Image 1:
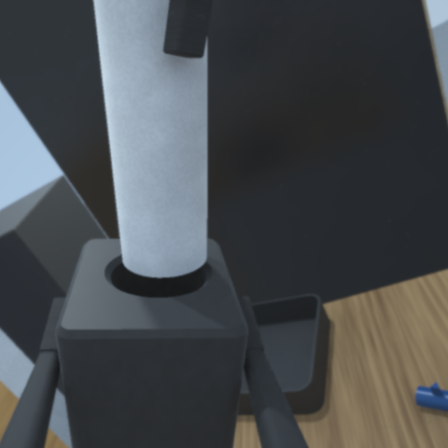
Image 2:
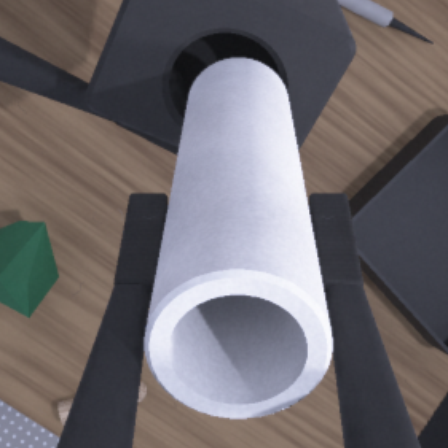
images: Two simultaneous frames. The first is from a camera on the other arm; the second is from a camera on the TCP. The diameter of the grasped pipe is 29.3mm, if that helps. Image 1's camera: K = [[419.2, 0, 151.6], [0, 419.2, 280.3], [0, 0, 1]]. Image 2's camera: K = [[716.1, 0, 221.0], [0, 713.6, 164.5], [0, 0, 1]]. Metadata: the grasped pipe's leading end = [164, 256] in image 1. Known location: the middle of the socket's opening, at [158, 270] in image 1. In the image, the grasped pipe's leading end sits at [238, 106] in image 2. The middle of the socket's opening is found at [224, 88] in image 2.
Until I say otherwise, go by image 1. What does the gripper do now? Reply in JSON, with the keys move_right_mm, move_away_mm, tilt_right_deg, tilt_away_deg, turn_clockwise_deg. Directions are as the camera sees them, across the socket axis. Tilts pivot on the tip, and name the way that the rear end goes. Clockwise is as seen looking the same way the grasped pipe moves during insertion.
{"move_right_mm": -2.2, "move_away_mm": -5.4, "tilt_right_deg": 3, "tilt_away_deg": 2, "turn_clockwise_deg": 0}
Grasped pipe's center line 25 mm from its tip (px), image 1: [160, 186]
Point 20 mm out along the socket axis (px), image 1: [158, 214]
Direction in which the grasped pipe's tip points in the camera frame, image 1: [0.06, 0.86, 0.50]
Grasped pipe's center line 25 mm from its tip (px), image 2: [238, 140]
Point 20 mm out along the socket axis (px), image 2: [223, 118]
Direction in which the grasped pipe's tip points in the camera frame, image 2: [0.02, -0.43, 0.90]
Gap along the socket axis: 2.5 mm
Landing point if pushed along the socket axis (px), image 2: [238, 102]
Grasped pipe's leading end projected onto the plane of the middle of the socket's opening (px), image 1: [164, 263]

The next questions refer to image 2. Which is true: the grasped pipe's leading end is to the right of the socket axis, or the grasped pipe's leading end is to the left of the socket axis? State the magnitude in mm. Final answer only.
4.0 mm right

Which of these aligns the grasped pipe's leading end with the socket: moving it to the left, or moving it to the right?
Left
